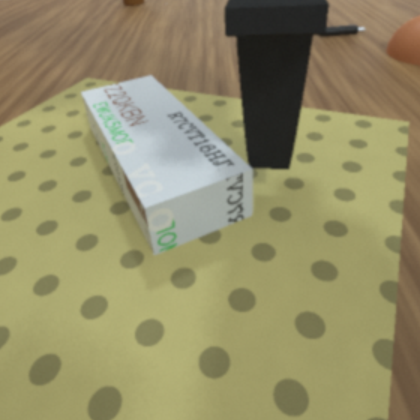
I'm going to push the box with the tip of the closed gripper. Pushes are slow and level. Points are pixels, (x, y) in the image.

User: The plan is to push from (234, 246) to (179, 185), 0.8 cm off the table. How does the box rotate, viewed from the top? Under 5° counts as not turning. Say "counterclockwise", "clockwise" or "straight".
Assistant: straight
